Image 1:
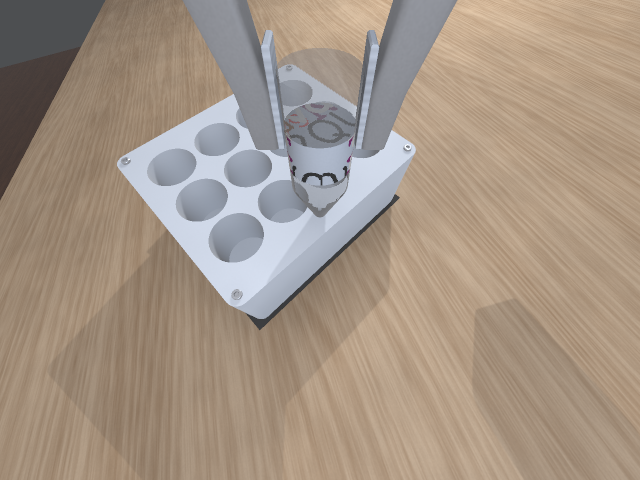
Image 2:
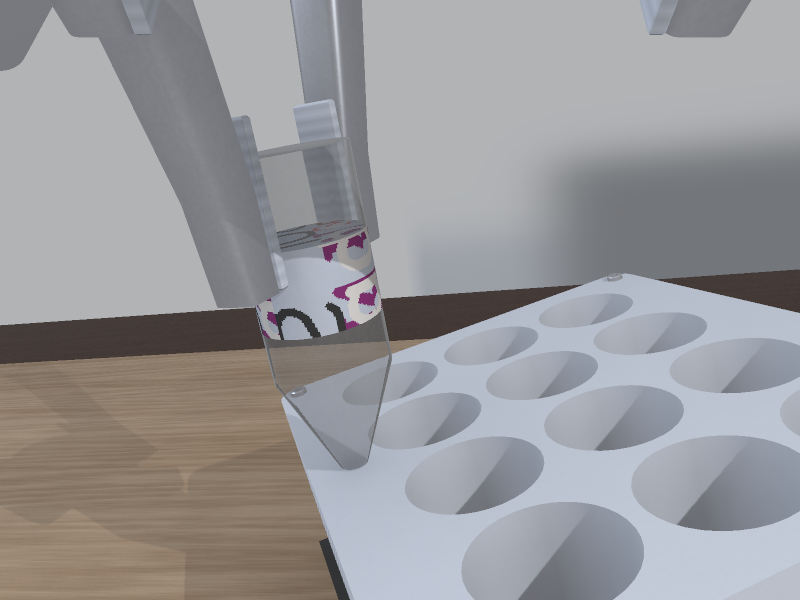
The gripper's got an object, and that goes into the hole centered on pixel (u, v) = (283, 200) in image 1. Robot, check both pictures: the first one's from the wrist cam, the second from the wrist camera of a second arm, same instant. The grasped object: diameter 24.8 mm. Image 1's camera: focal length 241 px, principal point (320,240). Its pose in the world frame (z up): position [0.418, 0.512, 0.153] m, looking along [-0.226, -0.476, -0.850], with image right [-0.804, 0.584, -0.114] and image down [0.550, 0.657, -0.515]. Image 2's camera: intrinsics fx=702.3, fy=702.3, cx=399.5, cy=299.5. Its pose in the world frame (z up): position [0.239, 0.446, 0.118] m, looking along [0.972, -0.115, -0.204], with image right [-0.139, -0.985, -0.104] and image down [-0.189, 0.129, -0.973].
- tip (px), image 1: (320,212)
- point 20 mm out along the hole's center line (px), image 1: (277,176)
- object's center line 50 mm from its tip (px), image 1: (320,125)
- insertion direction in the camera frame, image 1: [-0.01, 0.41, 0.91]
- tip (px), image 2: (354,462)
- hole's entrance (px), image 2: (424,419)
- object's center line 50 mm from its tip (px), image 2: (304,238)
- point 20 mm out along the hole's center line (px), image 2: (401,340)
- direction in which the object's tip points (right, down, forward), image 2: [0.17, 0.94, 0.29]
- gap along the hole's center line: 0.5 mm
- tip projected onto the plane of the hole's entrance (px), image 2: (354,463)
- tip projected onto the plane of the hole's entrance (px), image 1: (319,213)

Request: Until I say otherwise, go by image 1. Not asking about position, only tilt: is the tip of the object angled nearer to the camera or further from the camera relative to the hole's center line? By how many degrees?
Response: nearer, 6 deg

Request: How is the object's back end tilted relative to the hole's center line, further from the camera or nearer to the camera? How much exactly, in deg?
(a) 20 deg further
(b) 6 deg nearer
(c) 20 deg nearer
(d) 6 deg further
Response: d

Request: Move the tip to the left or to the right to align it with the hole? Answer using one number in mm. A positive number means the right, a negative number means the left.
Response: -18.5

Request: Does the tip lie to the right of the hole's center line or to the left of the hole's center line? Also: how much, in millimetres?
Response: right, 18.5 mm

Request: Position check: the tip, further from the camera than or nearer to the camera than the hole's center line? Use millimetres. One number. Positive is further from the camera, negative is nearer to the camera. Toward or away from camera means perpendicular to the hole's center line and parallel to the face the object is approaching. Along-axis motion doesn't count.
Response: -10.3

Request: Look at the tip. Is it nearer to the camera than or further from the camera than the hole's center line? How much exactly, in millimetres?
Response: nearer, 10.3 mm

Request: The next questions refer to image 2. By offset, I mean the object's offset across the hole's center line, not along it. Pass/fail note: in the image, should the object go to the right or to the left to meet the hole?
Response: To the right

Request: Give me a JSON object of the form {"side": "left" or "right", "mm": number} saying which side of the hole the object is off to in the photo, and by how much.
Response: {"side": "left", "mm": 17.8}
